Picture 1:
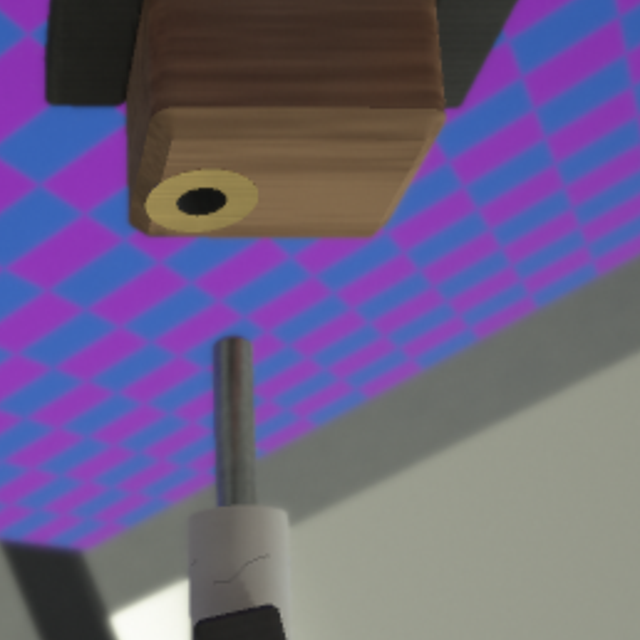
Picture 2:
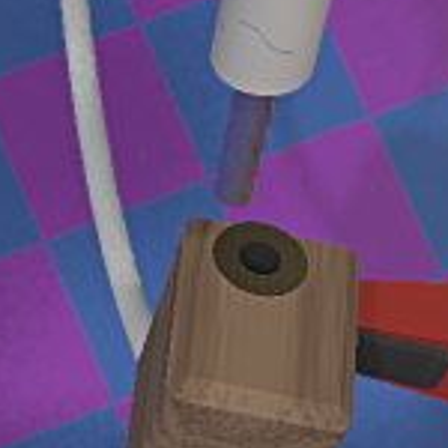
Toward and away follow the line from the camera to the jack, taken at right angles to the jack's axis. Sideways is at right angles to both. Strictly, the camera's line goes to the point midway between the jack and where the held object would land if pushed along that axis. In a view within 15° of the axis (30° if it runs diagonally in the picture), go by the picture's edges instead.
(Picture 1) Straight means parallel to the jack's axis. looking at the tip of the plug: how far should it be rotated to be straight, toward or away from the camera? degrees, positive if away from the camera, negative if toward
+6°

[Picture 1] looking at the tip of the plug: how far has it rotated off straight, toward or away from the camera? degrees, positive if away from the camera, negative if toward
-6°

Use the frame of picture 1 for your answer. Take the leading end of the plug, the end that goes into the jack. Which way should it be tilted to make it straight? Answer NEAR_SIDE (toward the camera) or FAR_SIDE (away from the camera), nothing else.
FAR_SIDE

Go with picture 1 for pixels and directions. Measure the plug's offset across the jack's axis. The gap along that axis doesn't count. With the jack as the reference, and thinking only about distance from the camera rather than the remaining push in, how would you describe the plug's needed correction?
Closer to the camera

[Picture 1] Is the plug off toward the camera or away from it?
away

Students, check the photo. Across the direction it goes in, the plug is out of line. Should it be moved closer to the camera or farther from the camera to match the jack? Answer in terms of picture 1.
Closer

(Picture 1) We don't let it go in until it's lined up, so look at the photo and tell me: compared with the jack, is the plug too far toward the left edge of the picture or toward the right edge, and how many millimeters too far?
Toward the right edge, 2 mm
